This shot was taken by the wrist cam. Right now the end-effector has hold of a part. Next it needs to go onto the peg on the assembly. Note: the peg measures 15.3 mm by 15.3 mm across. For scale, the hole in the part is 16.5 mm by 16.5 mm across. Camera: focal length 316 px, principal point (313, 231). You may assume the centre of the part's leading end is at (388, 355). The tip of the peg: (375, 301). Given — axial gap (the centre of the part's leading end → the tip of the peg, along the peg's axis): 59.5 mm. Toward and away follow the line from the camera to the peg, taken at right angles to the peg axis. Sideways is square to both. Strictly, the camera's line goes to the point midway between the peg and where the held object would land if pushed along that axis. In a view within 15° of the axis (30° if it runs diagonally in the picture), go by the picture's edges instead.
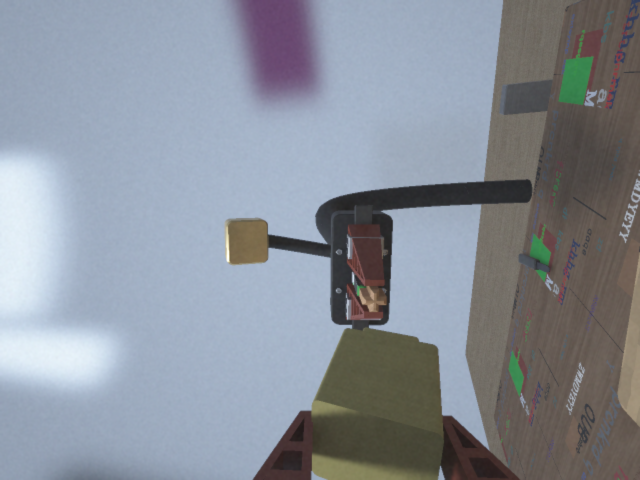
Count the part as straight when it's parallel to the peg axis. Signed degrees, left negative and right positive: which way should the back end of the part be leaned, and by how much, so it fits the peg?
+19°
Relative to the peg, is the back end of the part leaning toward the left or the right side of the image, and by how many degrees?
Toward the left side, 19 degrees
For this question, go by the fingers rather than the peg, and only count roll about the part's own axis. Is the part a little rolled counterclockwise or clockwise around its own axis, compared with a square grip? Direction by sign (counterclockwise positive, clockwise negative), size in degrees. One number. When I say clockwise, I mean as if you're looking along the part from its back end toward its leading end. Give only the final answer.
1
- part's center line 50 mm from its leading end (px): (371, 455)
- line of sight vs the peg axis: 23°
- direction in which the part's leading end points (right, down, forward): [0.32, -0.26, 0.91]
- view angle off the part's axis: 37°
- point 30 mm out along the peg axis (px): (384, 322)
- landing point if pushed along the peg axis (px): (368, 304)
